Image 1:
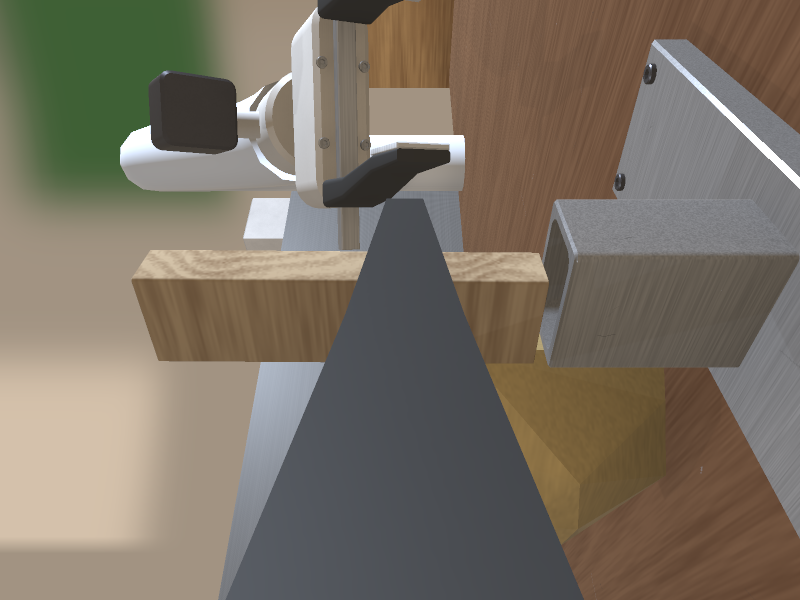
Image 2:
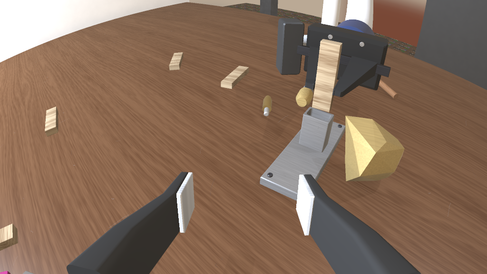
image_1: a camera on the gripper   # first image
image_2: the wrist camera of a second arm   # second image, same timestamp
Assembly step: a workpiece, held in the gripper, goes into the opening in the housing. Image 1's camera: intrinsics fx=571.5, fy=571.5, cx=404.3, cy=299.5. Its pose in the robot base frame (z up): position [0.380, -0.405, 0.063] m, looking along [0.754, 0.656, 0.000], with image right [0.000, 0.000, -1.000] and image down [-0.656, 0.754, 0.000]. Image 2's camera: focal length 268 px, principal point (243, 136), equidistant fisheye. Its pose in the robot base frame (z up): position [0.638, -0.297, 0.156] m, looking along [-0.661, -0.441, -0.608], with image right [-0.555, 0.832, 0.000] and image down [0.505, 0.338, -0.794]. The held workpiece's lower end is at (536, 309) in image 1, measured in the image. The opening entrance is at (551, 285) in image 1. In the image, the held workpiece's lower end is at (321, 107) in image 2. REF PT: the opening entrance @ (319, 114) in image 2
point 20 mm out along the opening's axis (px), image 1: (426, 285)
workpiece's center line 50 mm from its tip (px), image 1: (205, 306)
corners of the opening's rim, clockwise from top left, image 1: (554, 212), (570, 258), (548, 354), (535, 306)
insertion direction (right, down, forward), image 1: [1.00, 0.00, 0.00]
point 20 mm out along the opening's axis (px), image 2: (322, 93)
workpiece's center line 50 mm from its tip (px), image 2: (330, 51)
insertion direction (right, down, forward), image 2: [0.00, 0.79, 0.61]
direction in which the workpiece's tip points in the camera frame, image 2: [0.01, 0.80, 0.60]
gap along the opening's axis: 3.5 mm
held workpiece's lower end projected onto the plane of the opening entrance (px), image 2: (321, 111)
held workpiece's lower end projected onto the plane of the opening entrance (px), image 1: (559, 309)
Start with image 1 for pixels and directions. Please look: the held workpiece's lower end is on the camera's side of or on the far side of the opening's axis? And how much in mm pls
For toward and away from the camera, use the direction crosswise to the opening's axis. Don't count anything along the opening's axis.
camera's side, 4.8 mm
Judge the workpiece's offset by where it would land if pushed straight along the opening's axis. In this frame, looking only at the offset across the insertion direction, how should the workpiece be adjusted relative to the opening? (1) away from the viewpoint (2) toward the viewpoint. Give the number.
1
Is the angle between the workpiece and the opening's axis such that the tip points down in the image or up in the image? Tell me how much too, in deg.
down, 0.4 deg
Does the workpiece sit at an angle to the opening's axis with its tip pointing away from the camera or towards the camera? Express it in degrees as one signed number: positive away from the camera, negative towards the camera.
0.4
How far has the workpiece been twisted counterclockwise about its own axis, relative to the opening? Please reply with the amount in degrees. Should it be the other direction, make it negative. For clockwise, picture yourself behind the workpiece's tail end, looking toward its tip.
4.1
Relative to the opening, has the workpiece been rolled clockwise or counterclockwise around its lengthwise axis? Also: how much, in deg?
counterclockwise, 4.1 deg
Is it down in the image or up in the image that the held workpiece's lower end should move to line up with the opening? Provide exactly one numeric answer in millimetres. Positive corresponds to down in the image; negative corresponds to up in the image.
-3.7
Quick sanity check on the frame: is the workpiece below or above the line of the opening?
Below
